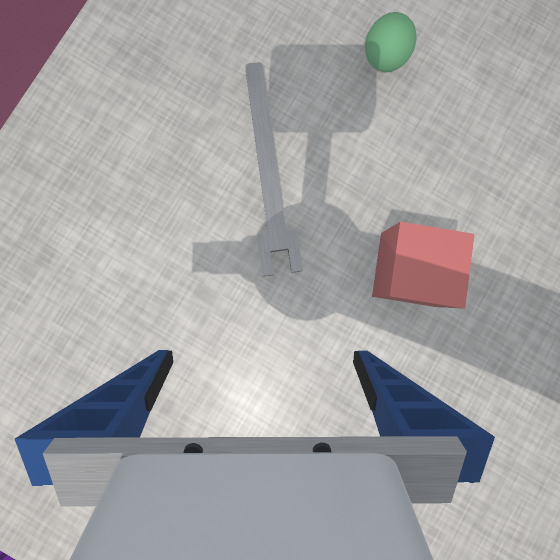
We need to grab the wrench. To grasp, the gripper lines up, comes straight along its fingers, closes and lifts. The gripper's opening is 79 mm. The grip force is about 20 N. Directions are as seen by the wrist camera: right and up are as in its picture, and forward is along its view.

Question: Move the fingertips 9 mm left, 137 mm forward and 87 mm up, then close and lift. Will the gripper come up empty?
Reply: No.

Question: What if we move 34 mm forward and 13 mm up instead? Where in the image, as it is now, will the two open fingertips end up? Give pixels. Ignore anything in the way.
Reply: (193, 317) and (339, 318)

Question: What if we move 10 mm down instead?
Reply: (173, 378) and (353, 378)
